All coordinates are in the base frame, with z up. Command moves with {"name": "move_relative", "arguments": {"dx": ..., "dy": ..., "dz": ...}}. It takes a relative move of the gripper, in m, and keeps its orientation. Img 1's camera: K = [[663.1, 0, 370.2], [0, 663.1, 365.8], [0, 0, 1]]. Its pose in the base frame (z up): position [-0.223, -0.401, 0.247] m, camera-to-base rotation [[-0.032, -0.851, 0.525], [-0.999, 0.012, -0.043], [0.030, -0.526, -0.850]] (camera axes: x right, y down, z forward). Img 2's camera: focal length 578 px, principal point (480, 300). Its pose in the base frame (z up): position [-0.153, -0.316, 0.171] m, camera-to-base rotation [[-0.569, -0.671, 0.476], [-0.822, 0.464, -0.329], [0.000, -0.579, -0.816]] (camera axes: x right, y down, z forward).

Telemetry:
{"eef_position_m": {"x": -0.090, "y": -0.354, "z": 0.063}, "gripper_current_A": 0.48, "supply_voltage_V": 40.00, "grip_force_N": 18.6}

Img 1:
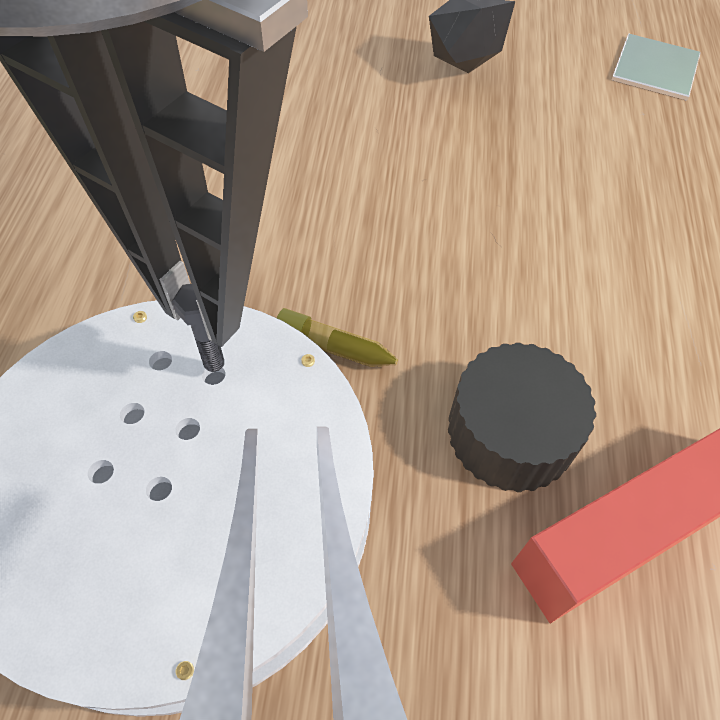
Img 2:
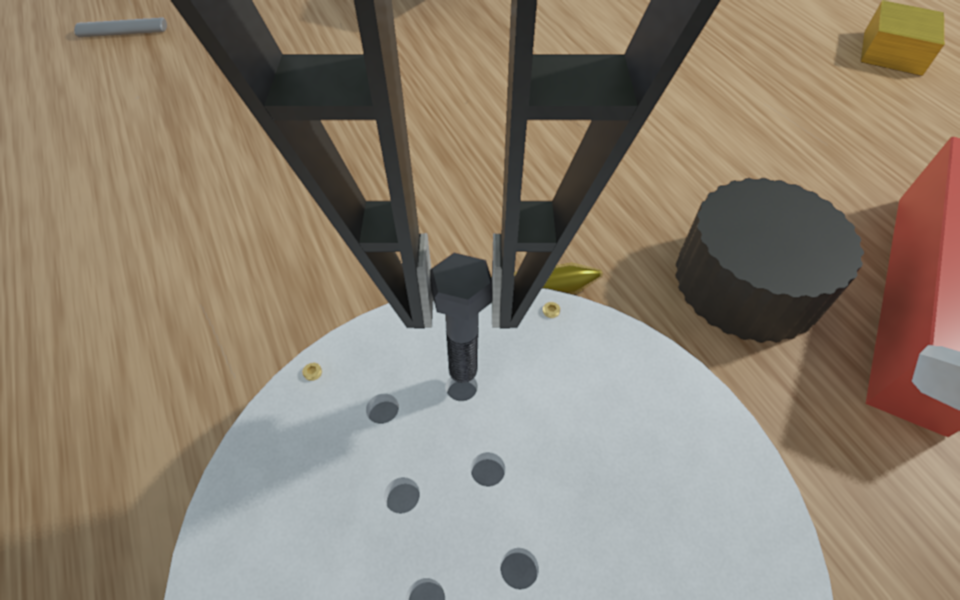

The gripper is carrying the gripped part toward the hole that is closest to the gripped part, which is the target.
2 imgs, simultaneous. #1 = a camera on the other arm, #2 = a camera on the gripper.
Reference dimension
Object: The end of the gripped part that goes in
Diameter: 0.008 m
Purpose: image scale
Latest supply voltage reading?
40.00 V
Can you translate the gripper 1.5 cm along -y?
{"name": "move_relative", "arguments": {"dx": 0.000, "dy": -0.015, "dz": 0.000}}
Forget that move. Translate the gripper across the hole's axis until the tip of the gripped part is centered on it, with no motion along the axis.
{"name": "move_relative", "arguments": {"dx": -0.001, "dy": 0.001, "dz": 0.000}}
